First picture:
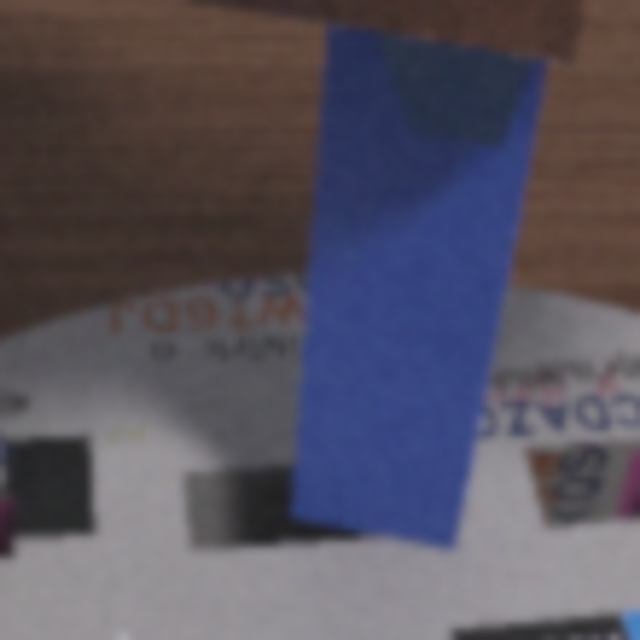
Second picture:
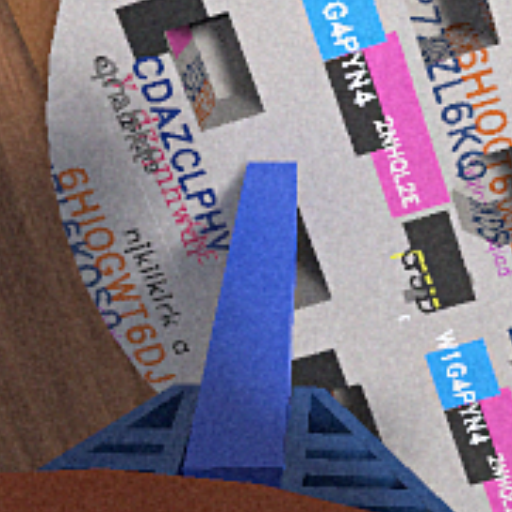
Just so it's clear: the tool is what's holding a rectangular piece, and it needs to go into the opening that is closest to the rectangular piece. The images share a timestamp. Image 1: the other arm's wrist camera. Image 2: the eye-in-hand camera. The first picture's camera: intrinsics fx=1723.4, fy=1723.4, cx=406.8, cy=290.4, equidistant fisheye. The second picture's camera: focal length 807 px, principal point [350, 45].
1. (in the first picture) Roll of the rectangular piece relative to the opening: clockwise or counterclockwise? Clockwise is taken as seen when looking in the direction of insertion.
Clockwise
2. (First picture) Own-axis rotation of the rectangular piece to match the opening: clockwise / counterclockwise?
Counterclockwise
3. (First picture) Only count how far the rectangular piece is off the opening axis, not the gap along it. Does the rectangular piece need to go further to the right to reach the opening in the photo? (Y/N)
N
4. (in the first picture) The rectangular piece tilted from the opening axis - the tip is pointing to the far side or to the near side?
Far side
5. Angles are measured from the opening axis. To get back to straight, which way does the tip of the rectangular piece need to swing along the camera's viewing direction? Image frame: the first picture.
Toward the camera
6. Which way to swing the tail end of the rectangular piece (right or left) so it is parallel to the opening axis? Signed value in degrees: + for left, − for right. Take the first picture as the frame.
1
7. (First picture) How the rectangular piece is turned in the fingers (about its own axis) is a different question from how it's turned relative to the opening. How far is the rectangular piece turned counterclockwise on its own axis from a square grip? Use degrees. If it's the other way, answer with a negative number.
0
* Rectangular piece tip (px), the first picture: [380, 503]
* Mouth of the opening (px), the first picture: [279, 504]
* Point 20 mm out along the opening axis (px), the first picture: [283, 392]
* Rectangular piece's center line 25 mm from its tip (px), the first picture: [398, 369]
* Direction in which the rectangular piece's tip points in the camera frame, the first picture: [-0.09, 0.70, 0.71]
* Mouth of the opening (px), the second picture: [286, 260]
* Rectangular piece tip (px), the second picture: [272, 208]
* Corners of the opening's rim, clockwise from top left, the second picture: [238, 221], [297, 203], [332, 299], [275, 315]
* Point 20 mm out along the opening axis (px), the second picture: [277, 315]
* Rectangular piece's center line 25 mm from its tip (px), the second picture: [265, 269]
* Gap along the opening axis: 0.7 mm
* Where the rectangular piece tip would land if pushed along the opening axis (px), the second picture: [272, 207]
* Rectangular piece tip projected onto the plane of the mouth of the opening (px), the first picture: [380, 506]
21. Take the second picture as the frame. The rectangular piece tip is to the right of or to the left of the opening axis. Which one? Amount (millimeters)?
Left, 4.8 mm
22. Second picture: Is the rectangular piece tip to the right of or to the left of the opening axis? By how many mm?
Left, 4.8 mm
